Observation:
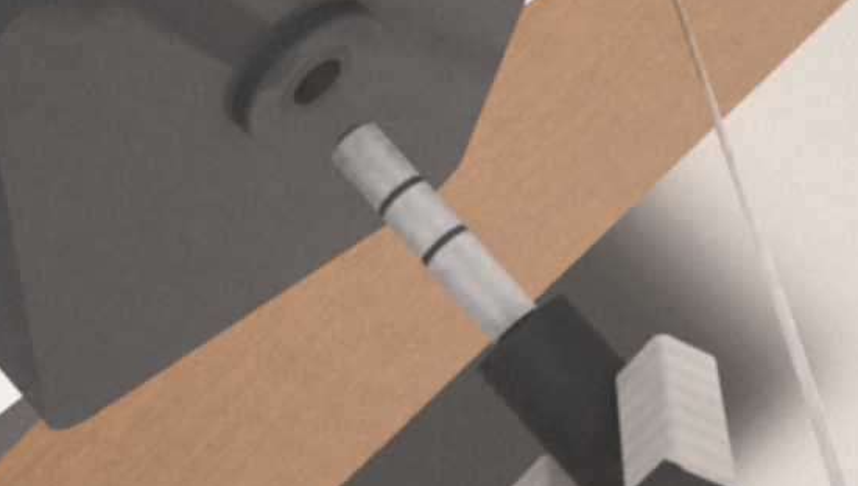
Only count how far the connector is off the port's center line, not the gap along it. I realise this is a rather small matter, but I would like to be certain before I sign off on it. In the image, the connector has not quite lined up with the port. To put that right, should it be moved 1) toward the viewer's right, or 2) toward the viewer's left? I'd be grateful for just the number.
1

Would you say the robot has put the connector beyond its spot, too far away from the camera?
No

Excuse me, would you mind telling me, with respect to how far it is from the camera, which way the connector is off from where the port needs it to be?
Too near the camera

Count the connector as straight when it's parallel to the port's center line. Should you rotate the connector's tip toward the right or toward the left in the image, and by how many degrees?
Toward the left, 2°

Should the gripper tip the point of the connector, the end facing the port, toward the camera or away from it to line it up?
Away from it

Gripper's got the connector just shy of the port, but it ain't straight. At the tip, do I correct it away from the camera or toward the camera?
Away
